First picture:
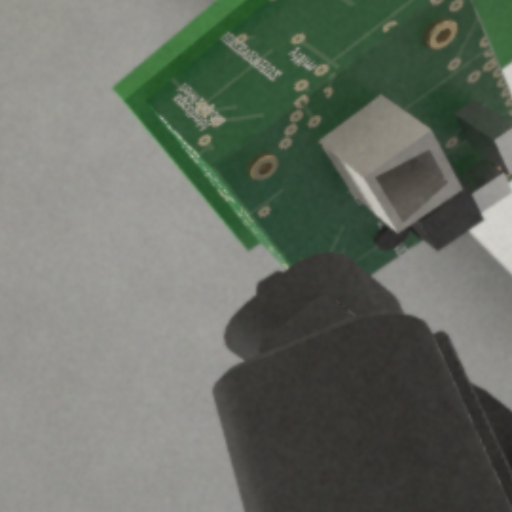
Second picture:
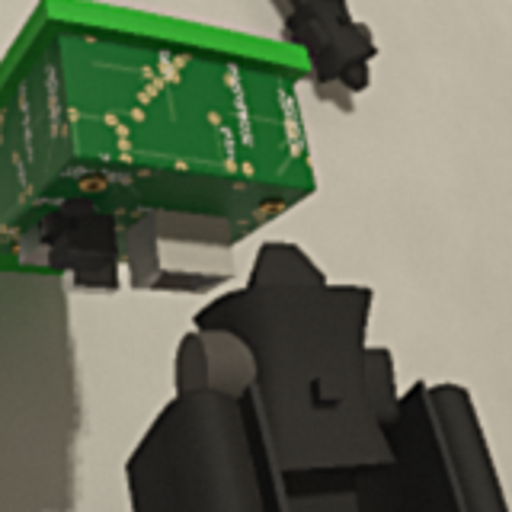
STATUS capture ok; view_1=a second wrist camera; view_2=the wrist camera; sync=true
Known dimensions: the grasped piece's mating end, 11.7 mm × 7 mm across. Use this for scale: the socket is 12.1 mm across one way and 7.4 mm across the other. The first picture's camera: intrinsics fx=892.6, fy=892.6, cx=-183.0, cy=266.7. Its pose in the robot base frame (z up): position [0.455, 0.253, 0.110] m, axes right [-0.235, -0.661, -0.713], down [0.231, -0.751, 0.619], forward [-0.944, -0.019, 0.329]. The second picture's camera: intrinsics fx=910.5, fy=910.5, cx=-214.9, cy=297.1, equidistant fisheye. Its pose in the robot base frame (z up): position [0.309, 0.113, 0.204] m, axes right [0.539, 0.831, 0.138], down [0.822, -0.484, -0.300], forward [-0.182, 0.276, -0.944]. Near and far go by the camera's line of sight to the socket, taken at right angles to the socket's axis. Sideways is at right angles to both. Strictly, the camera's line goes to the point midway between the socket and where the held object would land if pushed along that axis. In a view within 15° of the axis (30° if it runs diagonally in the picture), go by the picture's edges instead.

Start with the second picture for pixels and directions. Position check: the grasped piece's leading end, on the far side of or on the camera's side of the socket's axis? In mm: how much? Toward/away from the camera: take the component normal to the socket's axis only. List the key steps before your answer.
The second picture: tip at (273, 246), socket at (183, 282)
The first picture: tip at (275, 282), socket at (413, 183)
Let g be the gap along the axis, d the offset away from the second picture's camera, and s the offset to the right in the second picture
s ≈ 14.8 mm
In the second picture it looks -3.5 mm out along the axis: 0.95 g + 0.3 d - 0.02 s = -3.5
In the first picture it looks 21.1 mm across the axis (down is positive): -0.91 d + 0.42 s = 21.1
Solving: g = 1.8 mm, d = -16.4 mm
Answer: camera's side, 16.4 mm
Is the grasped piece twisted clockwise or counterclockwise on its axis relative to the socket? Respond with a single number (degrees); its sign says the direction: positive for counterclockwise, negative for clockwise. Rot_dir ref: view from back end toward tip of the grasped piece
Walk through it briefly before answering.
Across its tip, its midline runs from (258, 245) to (288, 246)
Matched to the socket, that would run from (260, 244) to (287, 247)
So it's rolled about 9° counterclockwise
Answer: +9
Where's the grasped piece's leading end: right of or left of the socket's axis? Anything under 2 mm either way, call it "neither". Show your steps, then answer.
Tip at (273, 246), socket at (183, 282)
Gap along the axis ≈ 1.8 mm
Pushed straight in, it lands at (271, 234)
Its miss has a component of 94.1 px right
Scale that way ≈ 6.38 px/mm
Offset = 94.1 / 6.38 = 14.7 mm
Answer: right
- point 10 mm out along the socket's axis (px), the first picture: (467, 225)
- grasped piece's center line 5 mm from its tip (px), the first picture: (295, 304)
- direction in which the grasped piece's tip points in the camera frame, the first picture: [-0.17, -0.62, 0.77]
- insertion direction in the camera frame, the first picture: [-0.18, -0.61, 0.77]
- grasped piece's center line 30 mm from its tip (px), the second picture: (300, 458)
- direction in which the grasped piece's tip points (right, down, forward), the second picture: [0.02, -0.95, 0.31]
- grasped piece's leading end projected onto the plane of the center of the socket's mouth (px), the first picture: (268, 274)
